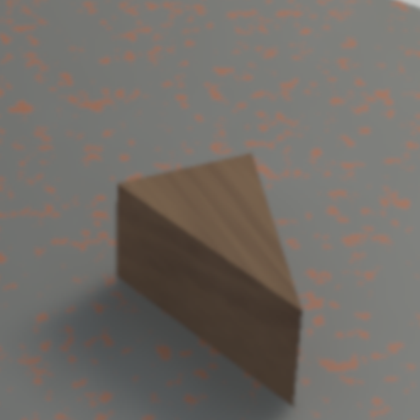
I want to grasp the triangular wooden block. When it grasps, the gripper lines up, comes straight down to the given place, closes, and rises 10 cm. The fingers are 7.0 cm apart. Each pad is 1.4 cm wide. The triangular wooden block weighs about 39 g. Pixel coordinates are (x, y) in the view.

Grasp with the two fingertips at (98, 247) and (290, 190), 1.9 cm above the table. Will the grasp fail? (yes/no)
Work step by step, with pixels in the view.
Way in: clear.
The fingers overlap it by 1.6 cm from their tips.
Width at the pads: 4.5 cm
Once gripped, the pads press on it about 5° from head-on.
Weight: about 39 g
Center of mass: (218, 259), 2.3 cm horizontally from the middle of where it's gripped
The pads can hold that.
Answer: no
